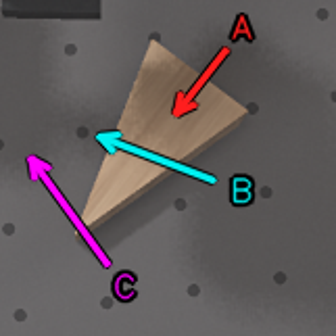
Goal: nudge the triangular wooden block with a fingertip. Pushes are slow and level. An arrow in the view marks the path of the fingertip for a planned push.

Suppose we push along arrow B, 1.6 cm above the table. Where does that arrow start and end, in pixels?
From (212, 180) to (99, 136)

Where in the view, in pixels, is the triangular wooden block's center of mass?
(156, 134)

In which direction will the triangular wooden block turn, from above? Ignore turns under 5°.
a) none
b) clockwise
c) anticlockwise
b
